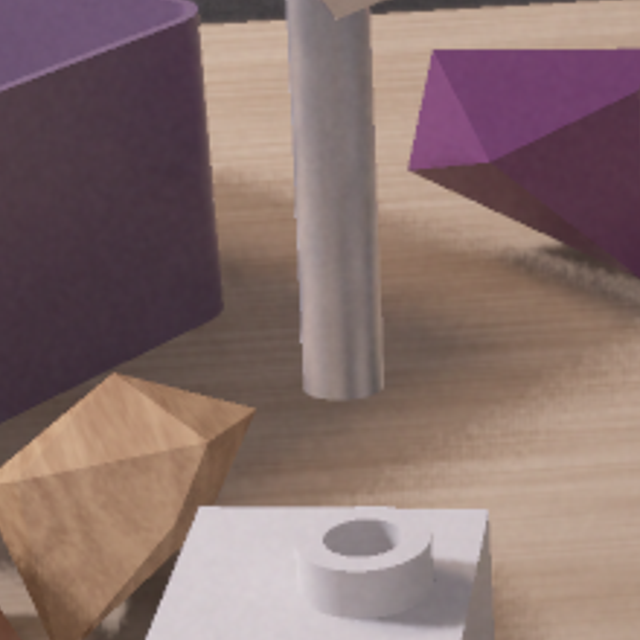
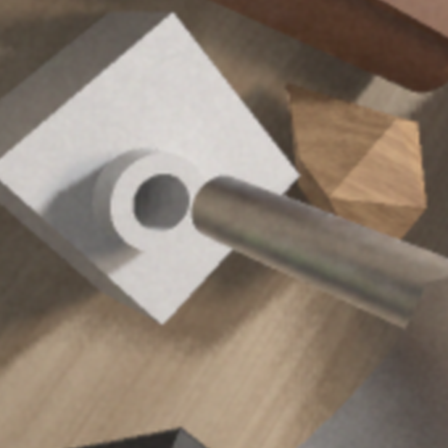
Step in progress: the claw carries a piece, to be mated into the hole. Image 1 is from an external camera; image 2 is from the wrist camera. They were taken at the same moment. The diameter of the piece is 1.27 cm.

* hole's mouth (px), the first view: [363, 537]
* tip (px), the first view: [344, 387]
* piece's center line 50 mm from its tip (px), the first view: [331, 74]
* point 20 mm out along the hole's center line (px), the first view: [355, 428]
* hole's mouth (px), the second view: [162, 202]
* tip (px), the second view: [220, 206]
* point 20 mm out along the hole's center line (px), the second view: [209, 218]
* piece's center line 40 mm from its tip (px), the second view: [367, 268]
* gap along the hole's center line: 30.1 mm
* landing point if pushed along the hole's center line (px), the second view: [146, 183]
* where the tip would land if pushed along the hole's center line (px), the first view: [355, 554]

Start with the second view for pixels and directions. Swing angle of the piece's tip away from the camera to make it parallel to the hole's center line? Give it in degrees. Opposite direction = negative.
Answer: 6.9

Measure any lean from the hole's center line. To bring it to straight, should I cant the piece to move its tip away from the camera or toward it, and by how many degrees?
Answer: Tip away from the camera, 6.9°

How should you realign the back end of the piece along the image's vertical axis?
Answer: Tilt it up

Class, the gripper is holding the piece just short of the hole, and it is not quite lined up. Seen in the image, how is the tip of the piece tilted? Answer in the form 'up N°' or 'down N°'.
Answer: up 3.5°

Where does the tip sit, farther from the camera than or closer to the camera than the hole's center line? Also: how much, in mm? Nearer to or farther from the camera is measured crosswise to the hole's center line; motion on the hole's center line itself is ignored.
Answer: closer, 4.9 mm

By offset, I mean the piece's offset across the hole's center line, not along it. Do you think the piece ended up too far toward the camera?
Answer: Yes

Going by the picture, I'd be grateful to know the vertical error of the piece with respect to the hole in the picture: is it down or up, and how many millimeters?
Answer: Up, 2.9 mm

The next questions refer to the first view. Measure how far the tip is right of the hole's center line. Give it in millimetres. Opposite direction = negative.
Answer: -1.4

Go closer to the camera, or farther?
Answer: Farther.

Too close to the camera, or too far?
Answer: Too close.
